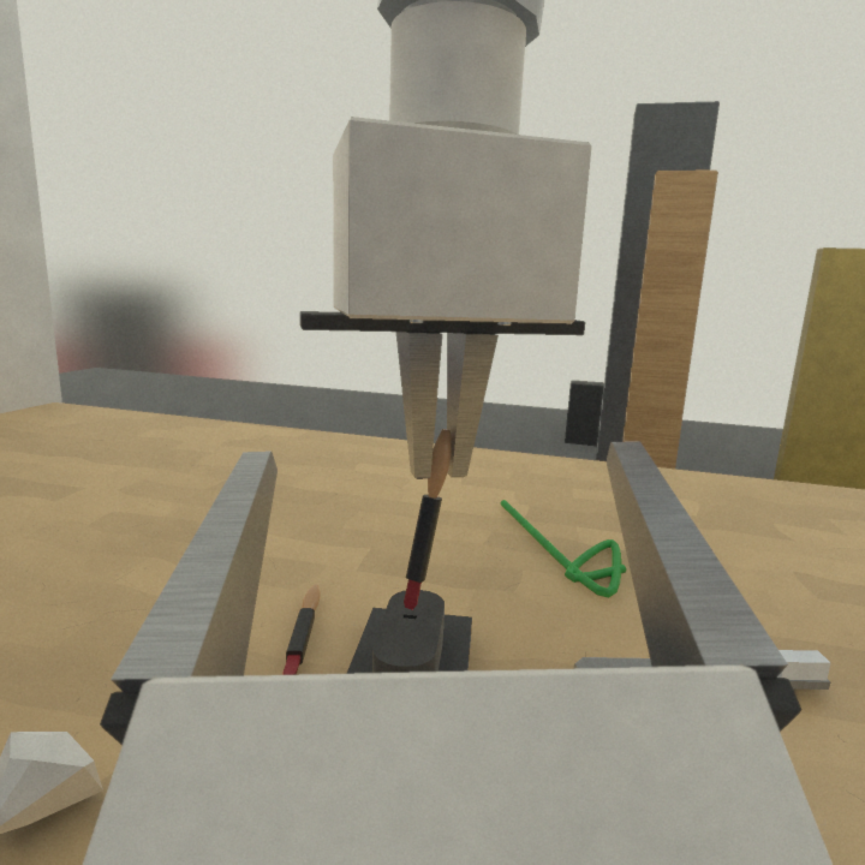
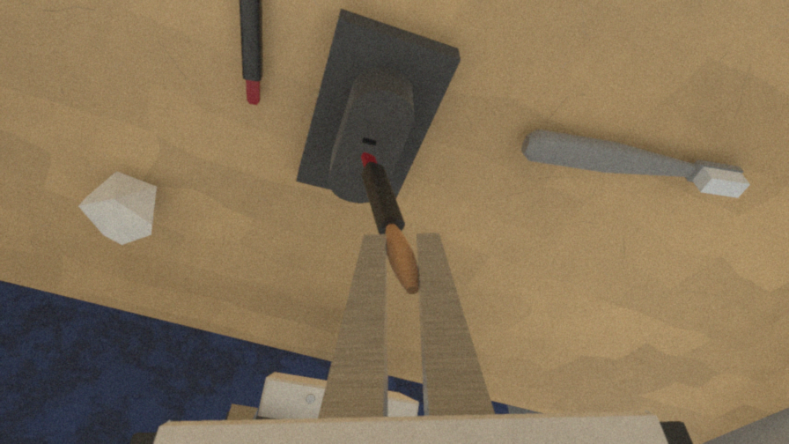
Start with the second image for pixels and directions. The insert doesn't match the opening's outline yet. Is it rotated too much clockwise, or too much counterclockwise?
It's rotated too much clockwise.

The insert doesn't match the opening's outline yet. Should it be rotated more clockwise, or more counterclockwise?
It should be rotated more counterclockwise.

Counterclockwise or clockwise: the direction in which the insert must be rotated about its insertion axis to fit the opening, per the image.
counterclockwise

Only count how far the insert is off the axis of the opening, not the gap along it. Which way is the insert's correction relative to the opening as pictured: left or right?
Right

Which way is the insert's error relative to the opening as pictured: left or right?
Left

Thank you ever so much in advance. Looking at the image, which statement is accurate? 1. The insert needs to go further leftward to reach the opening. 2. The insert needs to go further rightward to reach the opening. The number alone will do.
2

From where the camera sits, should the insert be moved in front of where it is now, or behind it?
in front

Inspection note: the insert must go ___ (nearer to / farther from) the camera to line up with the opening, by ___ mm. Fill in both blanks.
Nearer to, 3 mm

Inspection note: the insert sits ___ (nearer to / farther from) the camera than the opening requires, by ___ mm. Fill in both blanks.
Farther from, 3 mm

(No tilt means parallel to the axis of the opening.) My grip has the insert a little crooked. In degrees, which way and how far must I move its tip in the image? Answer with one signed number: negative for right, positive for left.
-11°

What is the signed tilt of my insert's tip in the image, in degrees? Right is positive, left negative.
-11°

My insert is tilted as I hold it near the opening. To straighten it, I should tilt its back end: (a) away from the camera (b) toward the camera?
a

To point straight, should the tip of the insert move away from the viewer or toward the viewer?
toward

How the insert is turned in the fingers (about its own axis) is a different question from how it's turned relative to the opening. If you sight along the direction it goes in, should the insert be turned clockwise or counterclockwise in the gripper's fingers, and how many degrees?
Counterclockwise, 30 degrees

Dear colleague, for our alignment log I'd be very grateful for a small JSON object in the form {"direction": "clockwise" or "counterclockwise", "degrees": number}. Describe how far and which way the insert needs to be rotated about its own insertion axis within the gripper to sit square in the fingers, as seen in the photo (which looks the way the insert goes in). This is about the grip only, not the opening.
{"direction": "counterclockwise", "degrees": 30}

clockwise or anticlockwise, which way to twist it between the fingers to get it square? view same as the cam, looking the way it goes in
anticlockwise
